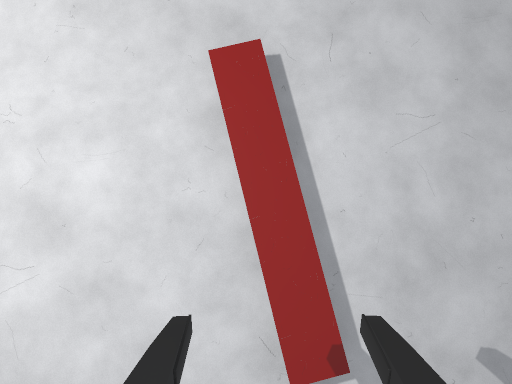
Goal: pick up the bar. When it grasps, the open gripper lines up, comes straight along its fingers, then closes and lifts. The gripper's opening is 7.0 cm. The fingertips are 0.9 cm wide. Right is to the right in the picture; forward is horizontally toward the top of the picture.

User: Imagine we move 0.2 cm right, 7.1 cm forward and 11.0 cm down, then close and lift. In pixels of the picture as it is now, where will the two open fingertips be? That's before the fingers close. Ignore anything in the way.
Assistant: (222, 190) and (313, 190)

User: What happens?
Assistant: It's held firmly, and lifts cleanly.
